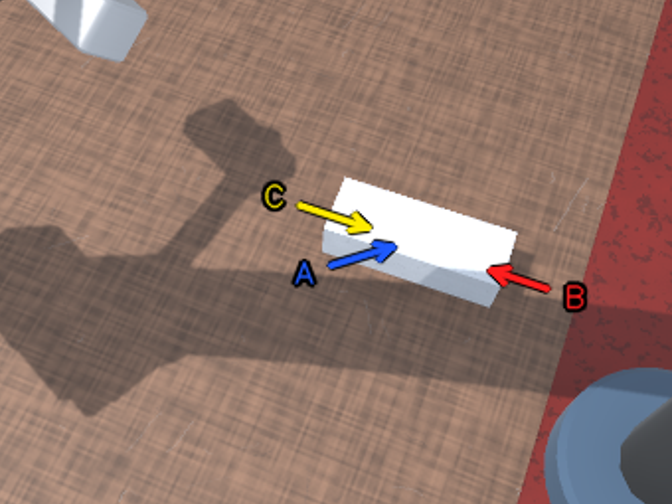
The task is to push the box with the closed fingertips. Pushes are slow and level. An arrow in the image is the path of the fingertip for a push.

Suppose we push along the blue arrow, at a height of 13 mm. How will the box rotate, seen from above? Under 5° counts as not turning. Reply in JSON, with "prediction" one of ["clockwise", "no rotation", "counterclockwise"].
{"prediction": "clockwise"}
